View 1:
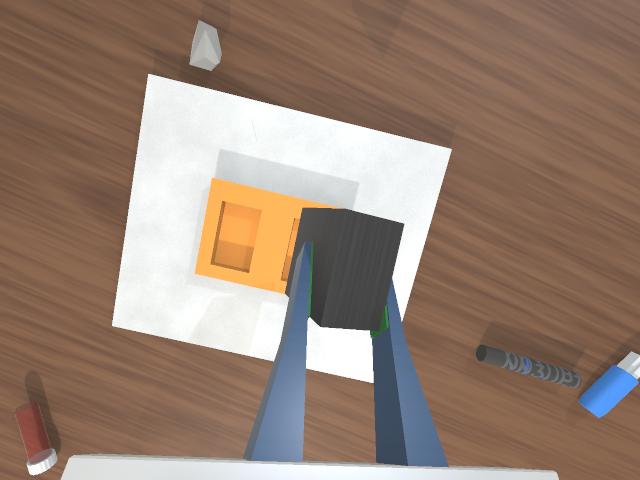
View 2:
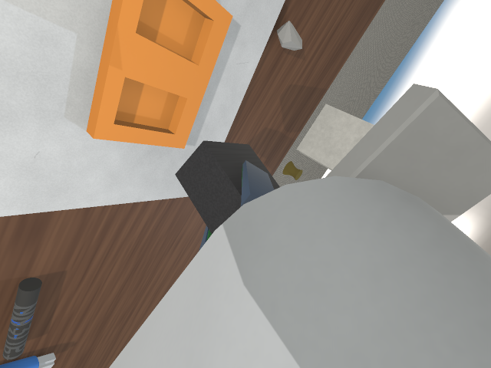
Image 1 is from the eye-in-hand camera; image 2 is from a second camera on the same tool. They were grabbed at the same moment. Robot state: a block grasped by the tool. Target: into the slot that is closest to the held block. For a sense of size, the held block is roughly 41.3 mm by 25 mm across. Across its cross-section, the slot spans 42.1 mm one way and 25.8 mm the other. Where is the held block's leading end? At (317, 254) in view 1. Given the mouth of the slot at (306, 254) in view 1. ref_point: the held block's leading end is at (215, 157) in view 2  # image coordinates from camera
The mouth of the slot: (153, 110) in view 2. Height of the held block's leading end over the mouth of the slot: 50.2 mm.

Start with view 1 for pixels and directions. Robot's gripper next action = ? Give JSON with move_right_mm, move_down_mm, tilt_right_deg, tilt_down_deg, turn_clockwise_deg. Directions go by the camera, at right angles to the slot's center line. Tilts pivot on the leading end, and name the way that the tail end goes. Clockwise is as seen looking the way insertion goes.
{"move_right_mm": -6.9, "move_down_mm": 7.7, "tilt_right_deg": -22, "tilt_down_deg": 0, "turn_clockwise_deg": 0}
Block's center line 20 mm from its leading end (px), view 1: (335, 262)
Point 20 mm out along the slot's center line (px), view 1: (305, 259)
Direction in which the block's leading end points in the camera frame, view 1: [-0.38, -0.14, 0.91]
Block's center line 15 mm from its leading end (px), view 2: (229, 179)
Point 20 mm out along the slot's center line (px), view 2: (172, 123)
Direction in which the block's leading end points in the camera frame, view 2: [-0.55, -0.81, 0.21]
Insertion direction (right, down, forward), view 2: [-0.71, -0.54, 0.45]
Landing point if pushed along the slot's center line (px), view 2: (163, 120)
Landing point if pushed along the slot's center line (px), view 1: (317, 242)
